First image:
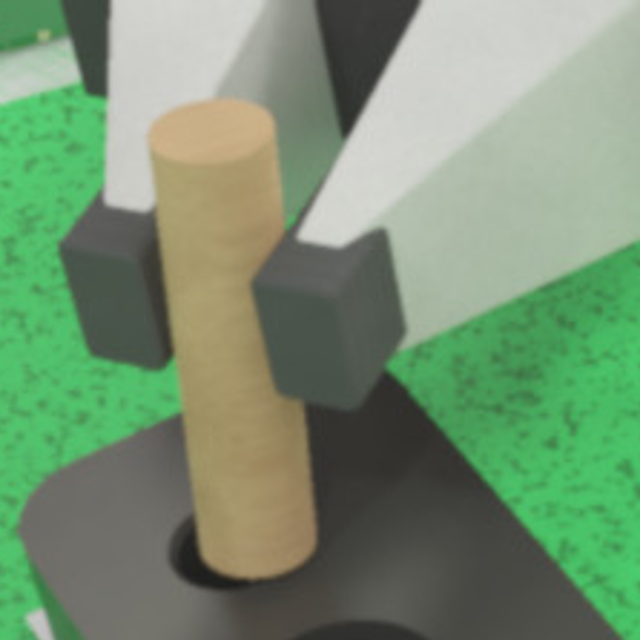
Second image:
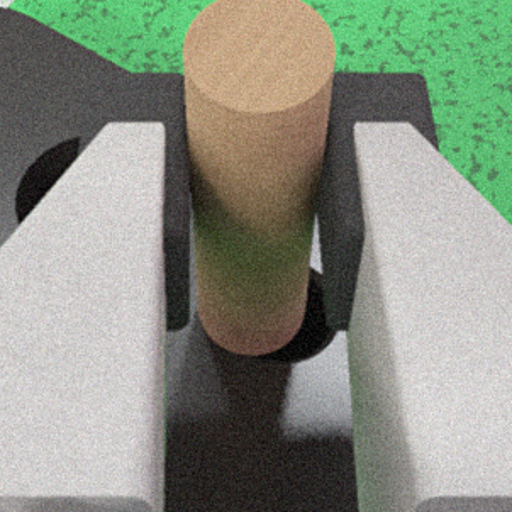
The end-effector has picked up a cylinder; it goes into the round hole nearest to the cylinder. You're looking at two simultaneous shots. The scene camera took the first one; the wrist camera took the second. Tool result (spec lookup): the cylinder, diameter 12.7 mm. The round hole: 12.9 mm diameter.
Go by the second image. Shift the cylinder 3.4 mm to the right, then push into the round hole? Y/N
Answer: No. Tilt the cylinder's back end 8.7 degrees further from the camera, pivoting on its leading end. Then make that move, and slide it straight in.

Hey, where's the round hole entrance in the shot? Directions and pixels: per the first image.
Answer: (233, 543)

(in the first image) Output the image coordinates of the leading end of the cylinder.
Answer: (258, 542)

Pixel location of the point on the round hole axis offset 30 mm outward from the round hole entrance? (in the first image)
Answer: (178, 335)

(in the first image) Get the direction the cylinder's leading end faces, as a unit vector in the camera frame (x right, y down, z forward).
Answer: [0.08, 0.76, 0.65]

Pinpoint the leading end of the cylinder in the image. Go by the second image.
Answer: (251, 303)

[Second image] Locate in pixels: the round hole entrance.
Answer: (279, 309)

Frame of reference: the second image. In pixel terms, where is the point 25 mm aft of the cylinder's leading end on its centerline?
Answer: (254, 201)

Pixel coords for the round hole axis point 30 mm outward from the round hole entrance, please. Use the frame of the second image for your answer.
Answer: (293, 146)

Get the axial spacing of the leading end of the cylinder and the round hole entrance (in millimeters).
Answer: 1.1

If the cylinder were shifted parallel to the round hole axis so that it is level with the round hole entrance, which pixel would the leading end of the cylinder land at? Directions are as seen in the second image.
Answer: (250, 309)

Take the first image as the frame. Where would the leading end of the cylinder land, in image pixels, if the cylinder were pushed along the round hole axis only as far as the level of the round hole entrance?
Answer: (260, 549)

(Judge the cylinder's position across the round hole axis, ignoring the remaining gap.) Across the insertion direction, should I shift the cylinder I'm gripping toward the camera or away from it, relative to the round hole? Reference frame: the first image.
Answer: I should shift it away from the camera.

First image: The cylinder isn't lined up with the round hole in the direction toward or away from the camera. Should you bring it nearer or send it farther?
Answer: Farther

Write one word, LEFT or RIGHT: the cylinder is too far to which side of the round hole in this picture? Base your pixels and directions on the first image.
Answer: RIGHT

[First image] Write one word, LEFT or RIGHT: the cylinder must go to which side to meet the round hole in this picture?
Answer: LEFT
